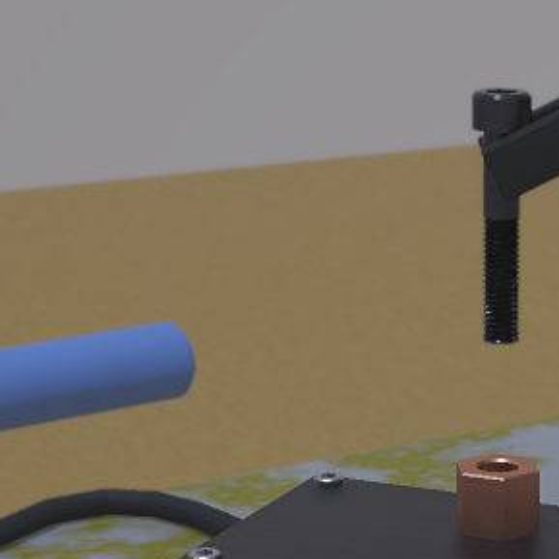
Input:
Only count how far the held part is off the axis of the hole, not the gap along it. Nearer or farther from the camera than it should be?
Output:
farther
